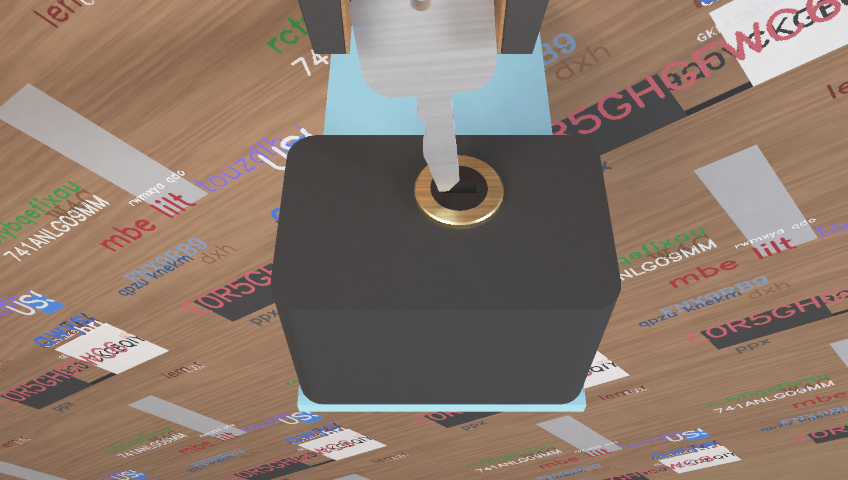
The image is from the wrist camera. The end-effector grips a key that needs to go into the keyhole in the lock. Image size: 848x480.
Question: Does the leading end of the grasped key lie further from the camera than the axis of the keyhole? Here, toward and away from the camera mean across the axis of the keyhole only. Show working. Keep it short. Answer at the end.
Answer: Tip at (443, 187), keyhole at (459, 187)
Gap along the axis ≈ 3.4 mm
Pushed straight in, it lands at (443, 196)
Its miss has a component of 9.5 px nearer to the camera
Scale that way ≈ 3.4 px/mm
Offset = 9.5 / 3.4 = 2.8 mm
Answer: No

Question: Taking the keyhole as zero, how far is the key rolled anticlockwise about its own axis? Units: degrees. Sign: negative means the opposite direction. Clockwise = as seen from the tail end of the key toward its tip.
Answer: 0

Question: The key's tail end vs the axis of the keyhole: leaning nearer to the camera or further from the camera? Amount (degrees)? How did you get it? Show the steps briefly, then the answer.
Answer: If it were straight, the key would be seen about 39° from end-on
It's seen about 46° from end-on
Its tail end leans 46 - 39 = 7° further from the camera, so its tip points nearer to the camera
Answer: 7 degrees further
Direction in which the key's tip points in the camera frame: [0.11, 0.66, 0.74]
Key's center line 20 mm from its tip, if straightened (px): (446, 126)
